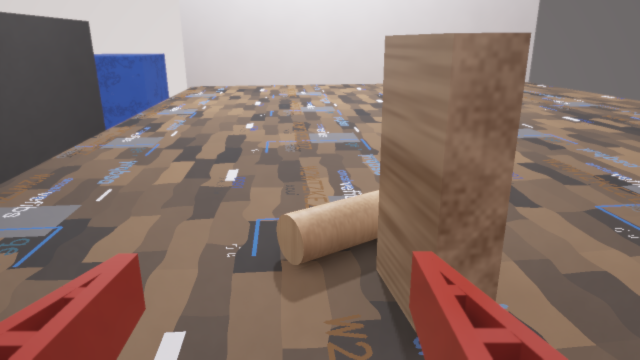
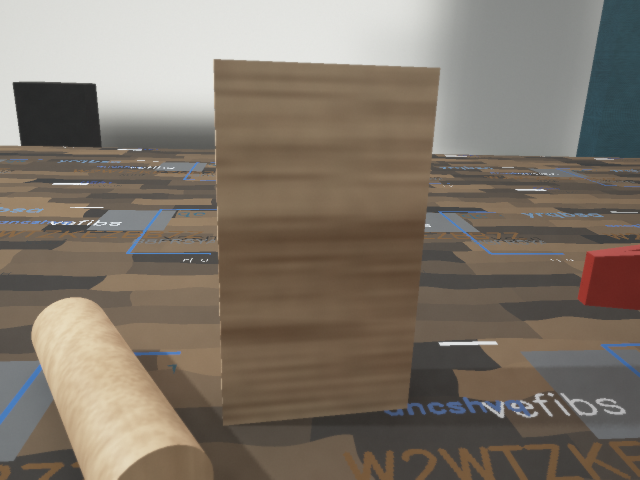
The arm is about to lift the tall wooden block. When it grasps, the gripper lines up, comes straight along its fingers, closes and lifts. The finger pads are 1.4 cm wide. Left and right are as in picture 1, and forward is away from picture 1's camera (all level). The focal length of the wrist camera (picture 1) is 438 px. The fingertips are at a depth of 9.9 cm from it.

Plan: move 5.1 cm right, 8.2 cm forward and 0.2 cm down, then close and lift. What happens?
It's held firmly, and lifts cleanly.

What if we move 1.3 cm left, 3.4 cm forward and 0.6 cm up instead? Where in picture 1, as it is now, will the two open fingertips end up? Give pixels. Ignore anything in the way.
(139, 203) and (344, 202)

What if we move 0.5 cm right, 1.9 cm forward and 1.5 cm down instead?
(193, 291) and (412, 289)

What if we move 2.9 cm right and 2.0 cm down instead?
(273, 356) and (527, 354)

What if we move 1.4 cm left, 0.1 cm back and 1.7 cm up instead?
(64, 215) and (350, 213)

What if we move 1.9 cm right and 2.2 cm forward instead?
(243, 238) and (464, 237)

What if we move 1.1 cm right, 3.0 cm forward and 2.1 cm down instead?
(225, 290) and (424, 289)

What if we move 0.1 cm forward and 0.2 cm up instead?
(142, 273) and (410, 271)
